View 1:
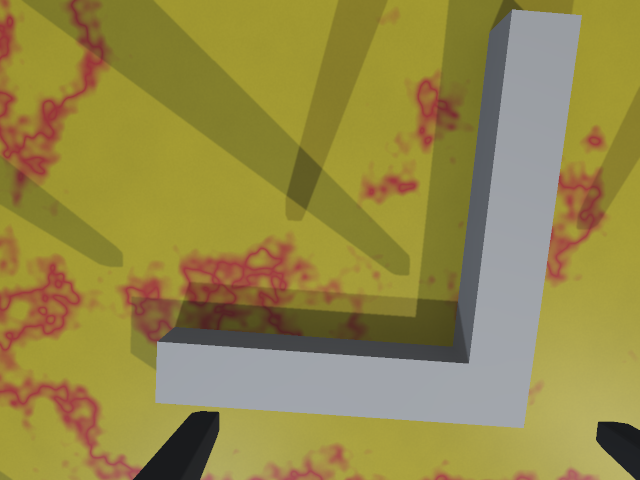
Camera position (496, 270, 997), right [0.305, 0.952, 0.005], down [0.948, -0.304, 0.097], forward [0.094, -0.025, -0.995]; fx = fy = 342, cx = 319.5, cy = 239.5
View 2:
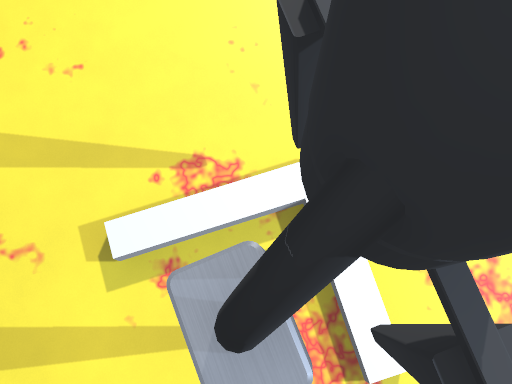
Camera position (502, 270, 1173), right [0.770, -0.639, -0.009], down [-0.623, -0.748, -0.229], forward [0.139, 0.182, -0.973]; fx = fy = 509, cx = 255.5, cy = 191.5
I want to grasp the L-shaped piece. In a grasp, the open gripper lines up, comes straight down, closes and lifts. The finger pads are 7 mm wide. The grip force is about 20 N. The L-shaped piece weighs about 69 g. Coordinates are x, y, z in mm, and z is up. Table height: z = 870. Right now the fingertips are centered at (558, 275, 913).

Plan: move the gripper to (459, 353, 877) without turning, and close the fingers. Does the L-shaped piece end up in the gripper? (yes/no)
yes

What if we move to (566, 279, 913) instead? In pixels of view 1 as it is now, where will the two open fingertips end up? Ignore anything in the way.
(245, 446) and (619, 456)
